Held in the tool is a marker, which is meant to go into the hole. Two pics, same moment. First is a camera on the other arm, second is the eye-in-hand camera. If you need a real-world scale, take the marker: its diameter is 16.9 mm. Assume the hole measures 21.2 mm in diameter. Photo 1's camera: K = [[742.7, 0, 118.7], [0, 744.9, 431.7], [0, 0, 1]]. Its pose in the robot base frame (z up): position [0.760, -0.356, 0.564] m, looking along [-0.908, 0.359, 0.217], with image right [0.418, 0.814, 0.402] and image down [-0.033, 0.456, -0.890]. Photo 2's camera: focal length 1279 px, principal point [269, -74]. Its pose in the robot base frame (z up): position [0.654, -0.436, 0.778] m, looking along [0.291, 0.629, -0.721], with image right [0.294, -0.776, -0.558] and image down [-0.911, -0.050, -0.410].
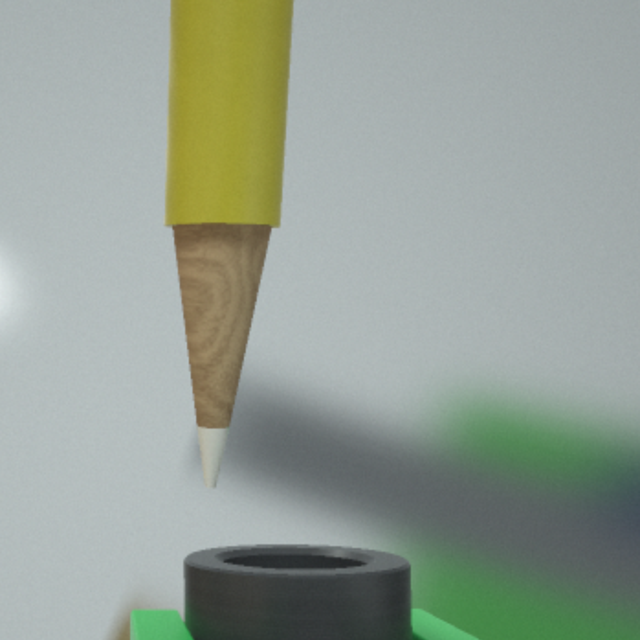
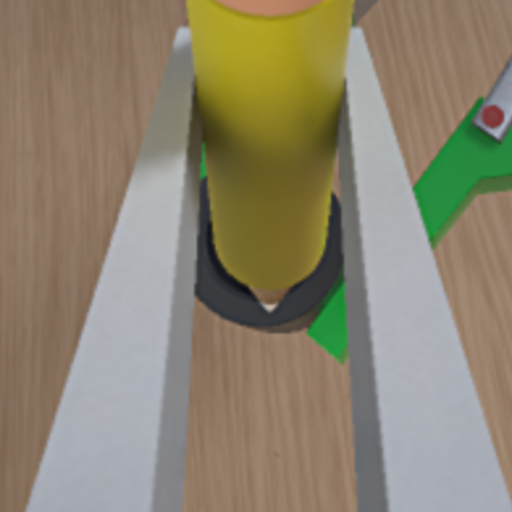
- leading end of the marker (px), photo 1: [210, 486]
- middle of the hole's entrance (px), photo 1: [293, 557]
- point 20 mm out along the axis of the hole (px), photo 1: [290, 421]
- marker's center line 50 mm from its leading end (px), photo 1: [225, 151]
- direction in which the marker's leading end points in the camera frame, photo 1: [-0.02, 0.98, 0.21]
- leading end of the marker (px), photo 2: [269, 305]
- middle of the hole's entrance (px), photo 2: [260, 237]
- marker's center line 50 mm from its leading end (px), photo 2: [269, 210]
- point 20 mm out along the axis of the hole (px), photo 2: [243, 224]
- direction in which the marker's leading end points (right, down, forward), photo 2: [0.00, 0.53, 0.85]
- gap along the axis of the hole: 10 mm
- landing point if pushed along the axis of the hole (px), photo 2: [277, 309]
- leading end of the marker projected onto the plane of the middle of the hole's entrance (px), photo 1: [211, 551]
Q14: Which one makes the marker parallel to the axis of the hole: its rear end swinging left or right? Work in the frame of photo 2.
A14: left
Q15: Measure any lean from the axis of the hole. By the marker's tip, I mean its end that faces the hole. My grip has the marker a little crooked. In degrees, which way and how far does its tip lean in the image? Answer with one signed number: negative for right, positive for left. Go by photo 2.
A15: 8°
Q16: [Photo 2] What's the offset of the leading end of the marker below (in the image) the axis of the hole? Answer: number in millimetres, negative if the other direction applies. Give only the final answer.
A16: 13
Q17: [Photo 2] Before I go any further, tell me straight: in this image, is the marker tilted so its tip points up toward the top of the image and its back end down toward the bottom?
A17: No
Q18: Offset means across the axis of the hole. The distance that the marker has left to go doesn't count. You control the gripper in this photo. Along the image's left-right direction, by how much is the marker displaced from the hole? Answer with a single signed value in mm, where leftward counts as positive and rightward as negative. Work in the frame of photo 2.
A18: -3 mm
